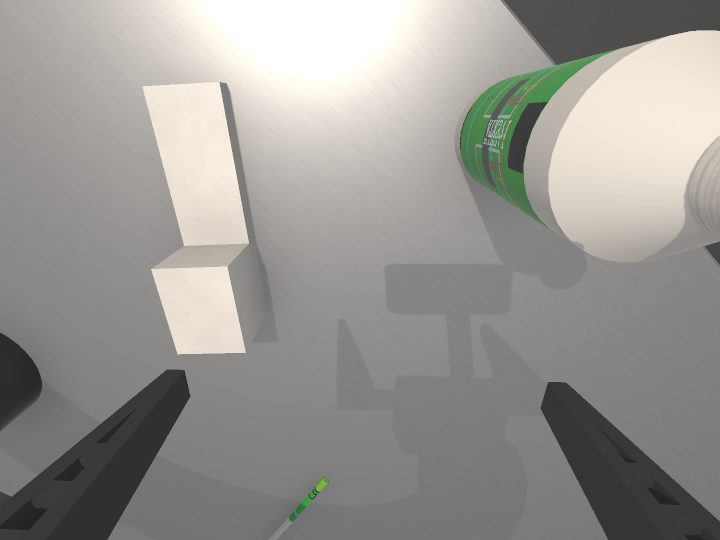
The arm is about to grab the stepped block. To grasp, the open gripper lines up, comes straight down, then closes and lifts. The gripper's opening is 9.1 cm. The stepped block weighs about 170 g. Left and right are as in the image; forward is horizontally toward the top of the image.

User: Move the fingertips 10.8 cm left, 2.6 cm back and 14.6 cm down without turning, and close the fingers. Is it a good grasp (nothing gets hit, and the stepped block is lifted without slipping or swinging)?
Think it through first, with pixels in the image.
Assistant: Open fingertips: (138, 259) and (273, 262)
Their height above the table: 2.0 cm
Way in: clear.
The fingers overlap it by 3.1 cm from their tips.
Width at the pads: 4.5 cm
Once gripped, the pads press on it head-on.
Weight: about 170 g
Center of mass: (214, 262), 0.1 cm horizontally from the middle of where it's gripped
The pads can hold that.
Answer: Yes.

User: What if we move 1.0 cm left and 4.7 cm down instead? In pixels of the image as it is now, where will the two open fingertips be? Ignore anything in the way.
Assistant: (219, 297) and (460, 304)

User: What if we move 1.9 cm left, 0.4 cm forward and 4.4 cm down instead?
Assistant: (190, 291) and (439, 298)

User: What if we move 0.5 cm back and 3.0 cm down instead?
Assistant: (231, 334) and (501, 343)

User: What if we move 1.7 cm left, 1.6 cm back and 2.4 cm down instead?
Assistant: (180, 370) and (449, 379)

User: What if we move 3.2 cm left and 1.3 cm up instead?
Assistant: (20, 420) and (423, 434)

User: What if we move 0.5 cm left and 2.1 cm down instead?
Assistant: (203, 336) and (497, 345)
